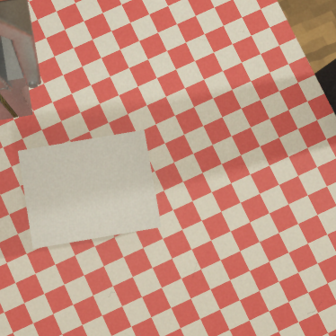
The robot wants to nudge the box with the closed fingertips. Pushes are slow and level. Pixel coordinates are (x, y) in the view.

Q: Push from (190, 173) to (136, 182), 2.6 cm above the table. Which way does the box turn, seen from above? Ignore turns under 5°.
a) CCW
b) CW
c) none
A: c
